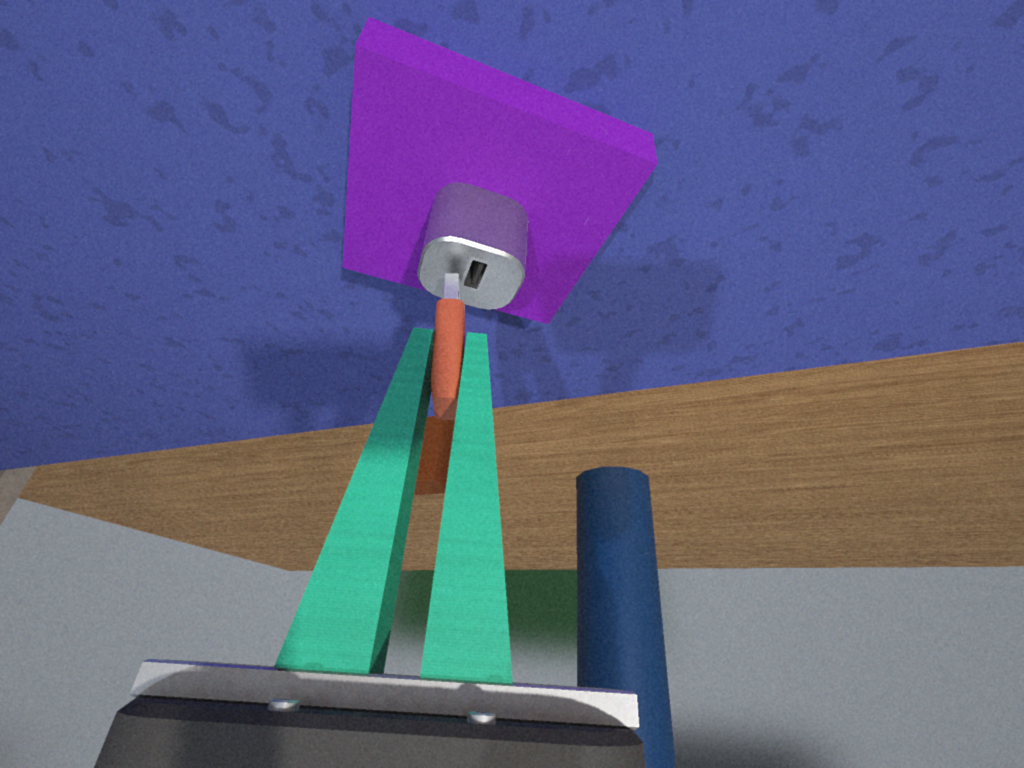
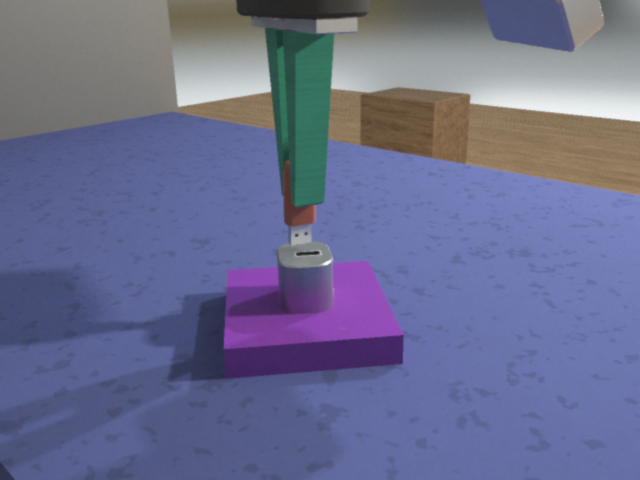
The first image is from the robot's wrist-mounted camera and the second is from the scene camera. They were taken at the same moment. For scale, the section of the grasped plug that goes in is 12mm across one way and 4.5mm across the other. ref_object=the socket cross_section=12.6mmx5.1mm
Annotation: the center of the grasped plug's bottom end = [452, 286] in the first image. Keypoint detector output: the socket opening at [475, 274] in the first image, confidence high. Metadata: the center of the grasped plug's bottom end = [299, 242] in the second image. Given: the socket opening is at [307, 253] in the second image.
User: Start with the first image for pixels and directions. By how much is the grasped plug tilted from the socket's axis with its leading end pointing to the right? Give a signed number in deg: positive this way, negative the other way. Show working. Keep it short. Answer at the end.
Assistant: Leading end at [452, 286]
30 mm back along its center line: [448, 362]
If it were straight, that would be at [439, 361]
The difference has a component of 8.9 px to the right
At about 3.42 px/mm, that's 8.9 / 3.42 = 2.6 mm
Its tail end leans asin(2.6 / 30) = 5° that way, so its leading end points to the left
Answer: -5
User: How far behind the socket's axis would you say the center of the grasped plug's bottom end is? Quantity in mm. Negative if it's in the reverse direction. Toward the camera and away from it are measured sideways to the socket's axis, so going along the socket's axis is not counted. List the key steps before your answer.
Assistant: The first image: leading end at [452, 286], socket at [475, 274]
The second image: leading end at [299, 242], socket at [307, 253]
Let g be the gap along the axis, d the offset away from the first image's camera, and s the offset to the right in the first image
s ≈ -6.7 mm
In the first image it looks 4.7 mm out along the axis: 0.72 g + 0.69 d + 0.02 s = 4.7
In the second image it looks 6.1 mm out along the axis: 0.92 g - 0.09 d - 0.38 s = 6.1
Solving: g = 4.1 mm, d = 2.7 mm
Answer: 2.7
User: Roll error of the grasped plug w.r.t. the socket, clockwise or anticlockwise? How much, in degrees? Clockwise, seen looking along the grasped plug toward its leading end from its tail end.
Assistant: 15 degrees anticlockwise
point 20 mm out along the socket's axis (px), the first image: [468, 322]
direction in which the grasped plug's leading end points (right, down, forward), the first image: [-0.03, -0.86, 0.51]
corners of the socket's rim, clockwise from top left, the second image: [295, 252], [319, 250], [320, 254], [296, 256]
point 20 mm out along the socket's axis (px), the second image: [306, 217]
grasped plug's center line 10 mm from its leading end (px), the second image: [299, 225]
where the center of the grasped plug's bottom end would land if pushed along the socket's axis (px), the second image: [300, 249]
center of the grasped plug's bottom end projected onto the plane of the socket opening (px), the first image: [454, 276]
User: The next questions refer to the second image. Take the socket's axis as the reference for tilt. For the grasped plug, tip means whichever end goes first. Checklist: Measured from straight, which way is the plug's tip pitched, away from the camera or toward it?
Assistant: The tip is pitched 5° away from the camera.
